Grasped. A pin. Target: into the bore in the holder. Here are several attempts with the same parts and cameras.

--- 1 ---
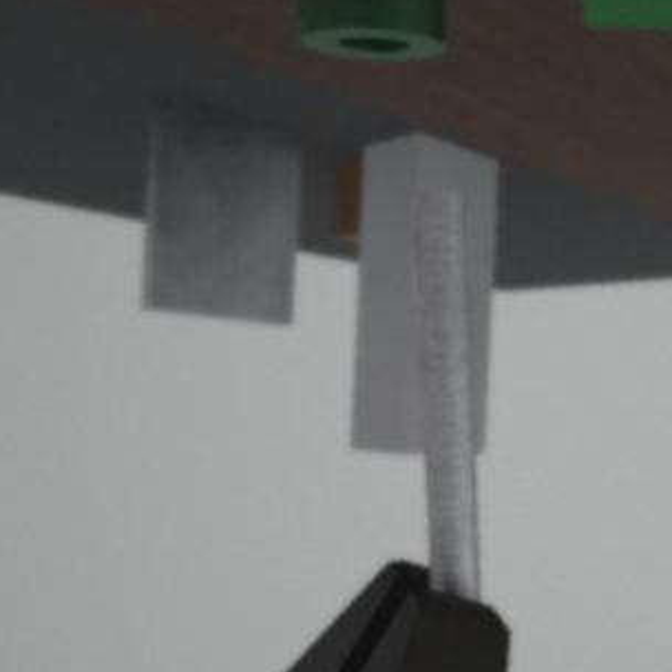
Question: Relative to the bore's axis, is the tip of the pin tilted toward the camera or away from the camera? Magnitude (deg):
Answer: 0°

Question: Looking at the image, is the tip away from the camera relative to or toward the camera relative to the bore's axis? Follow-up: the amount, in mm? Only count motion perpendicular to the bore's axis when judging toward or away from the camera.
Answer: Away, 3.9 mm

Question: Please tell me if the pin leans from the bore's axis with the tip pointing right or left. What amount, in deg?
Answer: 0°

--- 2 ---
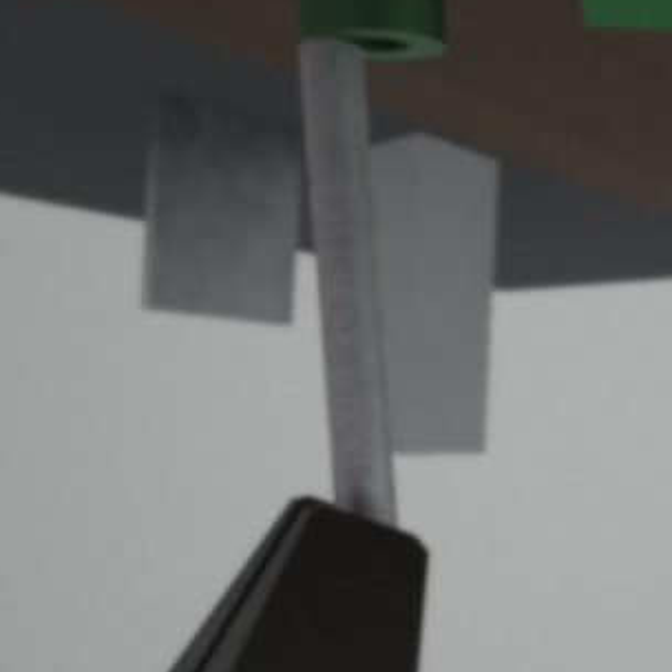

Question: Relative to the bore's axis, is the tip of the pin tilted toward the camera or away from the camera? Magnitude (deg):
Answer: Away, 11°

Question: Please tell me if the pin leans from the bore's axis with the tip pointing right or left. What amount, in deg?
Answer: Left, 1°

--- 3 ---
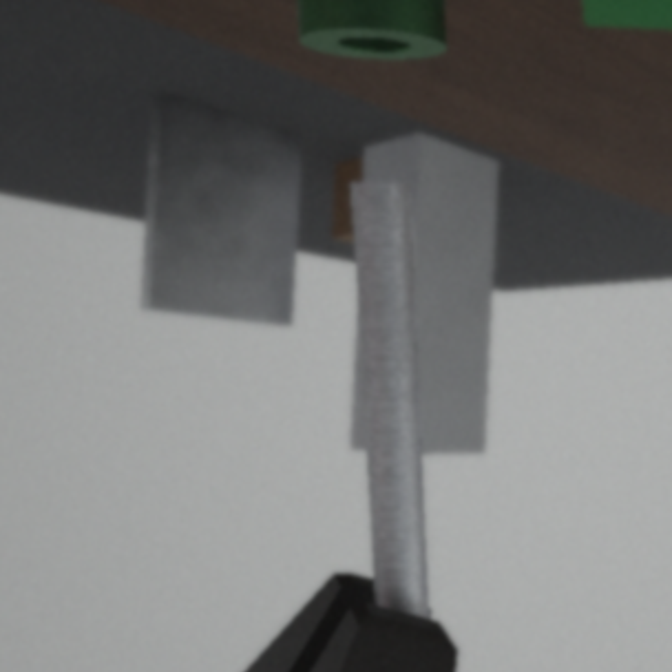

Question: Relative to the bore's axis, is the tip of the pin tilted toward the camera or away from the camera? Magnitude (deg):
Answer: 0°

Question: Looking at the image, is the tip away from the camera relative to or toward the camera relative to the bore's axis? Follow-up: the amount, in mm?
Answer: Away, 0.1 mm

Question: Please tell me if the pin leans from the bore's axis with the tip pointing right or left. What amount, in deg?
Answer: 0°

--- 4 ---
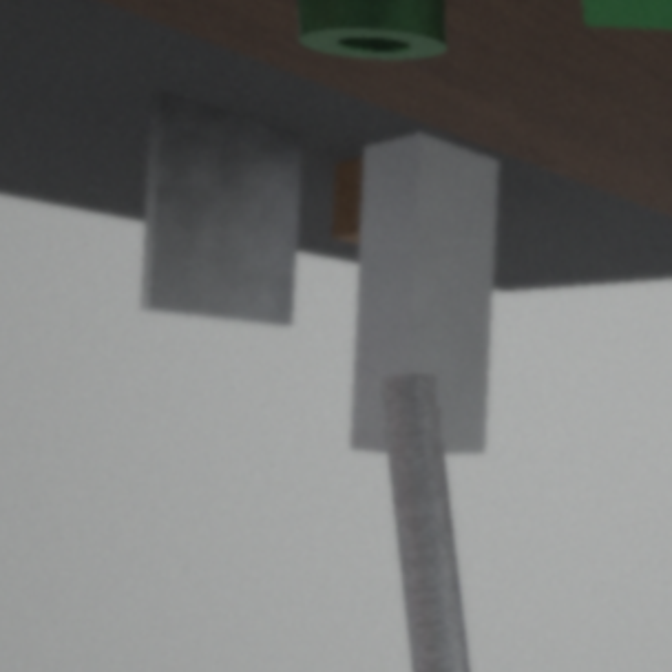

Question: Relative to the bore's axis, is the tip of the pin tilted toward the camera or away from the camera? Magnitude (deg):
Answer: Away, 16°

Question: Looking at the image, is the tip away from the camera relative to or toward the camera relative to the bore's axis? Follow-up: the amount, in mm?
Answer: Toward, 0.6 mm

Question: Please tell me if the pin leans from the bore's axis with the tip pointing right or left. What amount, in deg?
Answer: Left, 4°

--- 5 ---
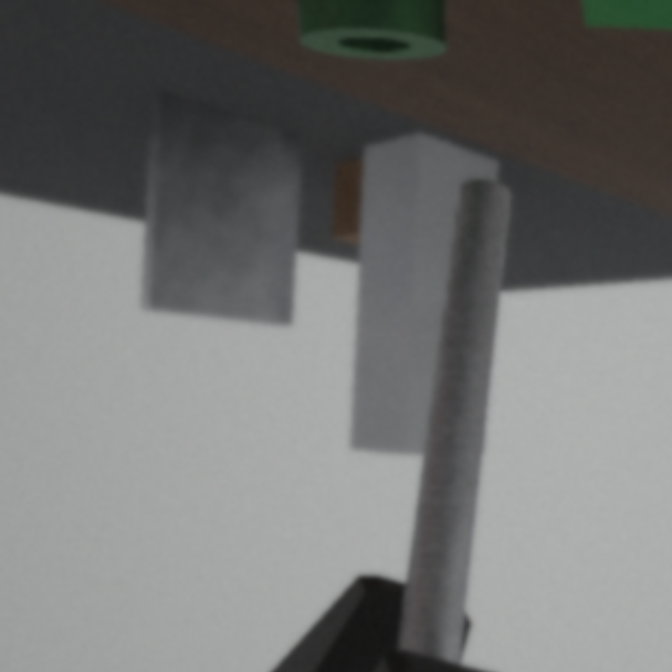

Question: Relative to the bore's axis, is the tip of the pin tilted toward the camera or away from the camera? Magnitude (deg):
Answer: Away, 28°

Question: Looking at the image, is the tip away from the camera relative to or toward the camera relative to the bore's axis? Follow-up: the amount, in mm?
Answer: Away, 5.7 mm

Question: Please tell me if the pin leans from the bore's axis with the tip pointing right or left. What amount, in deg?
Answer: Right, 9°

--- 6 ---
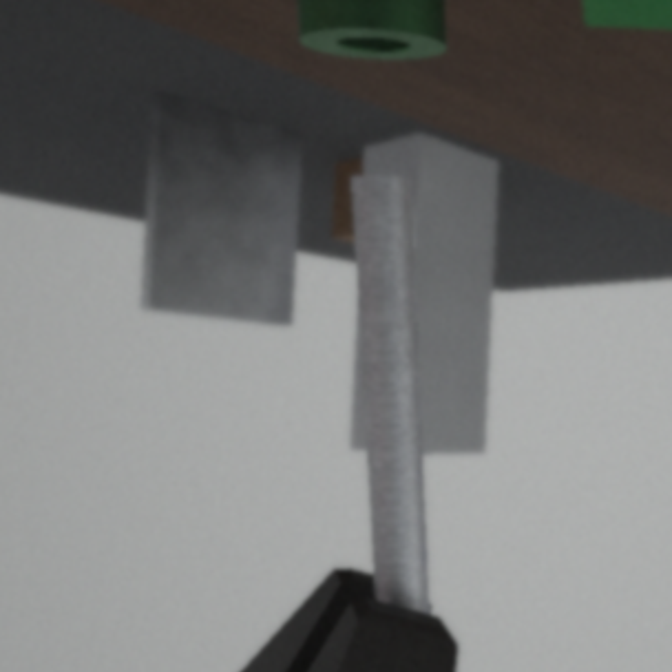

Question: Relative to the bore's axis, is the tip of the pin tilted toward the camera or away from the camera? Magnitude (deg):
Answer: 0°

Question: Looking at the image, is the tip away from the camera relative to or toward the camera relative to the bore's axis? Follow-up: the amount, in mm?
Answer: 0.0 mm

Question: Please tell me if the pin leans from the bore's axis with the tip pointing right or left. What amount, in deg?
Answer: 0°

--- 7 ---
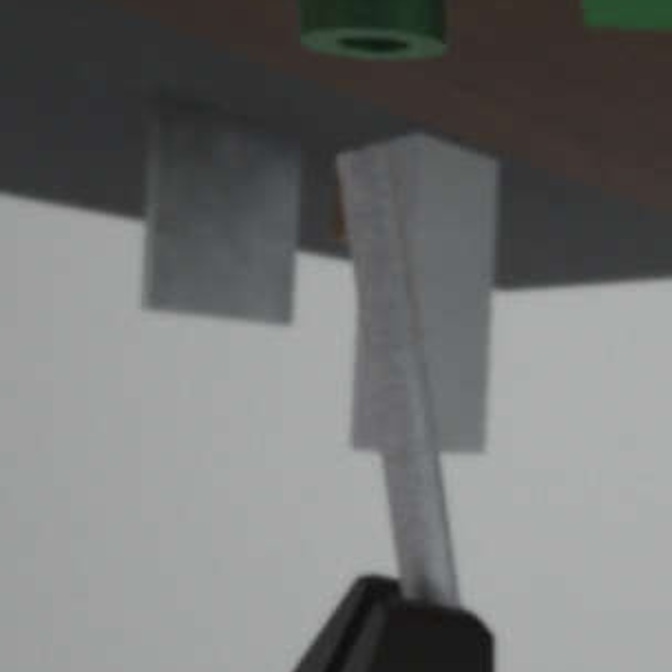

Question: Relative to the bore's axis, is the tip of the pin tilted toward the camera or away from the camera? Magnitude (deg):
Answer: Away, 6°

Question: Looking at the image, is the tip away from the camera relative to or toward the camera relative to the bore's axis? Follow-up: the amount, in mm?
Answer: Toward, 1.0 mm

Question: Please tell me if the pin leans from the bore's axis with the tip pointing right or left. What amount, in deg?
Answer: Left, 5°

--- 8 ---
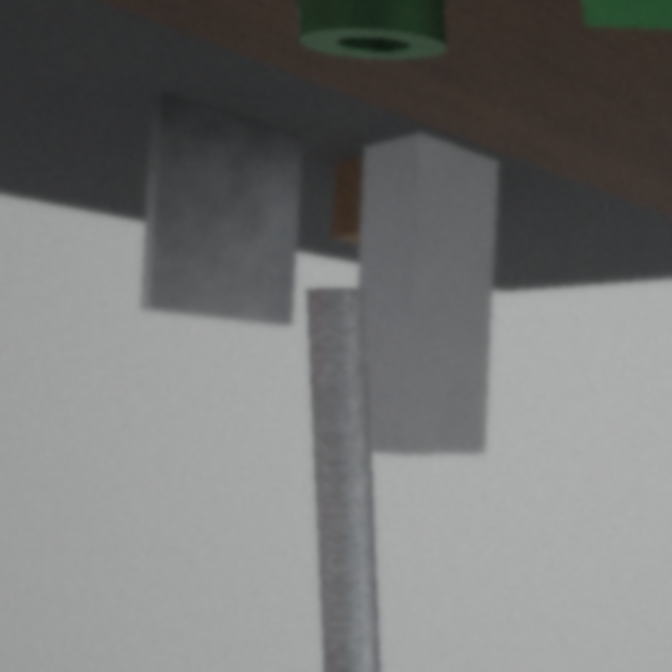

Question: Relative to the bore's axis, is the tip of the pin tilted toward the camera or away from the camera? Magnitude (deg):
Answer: Away, 6°

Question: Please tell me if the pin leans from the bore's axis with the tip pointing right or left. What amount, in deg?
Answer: Right, 1°
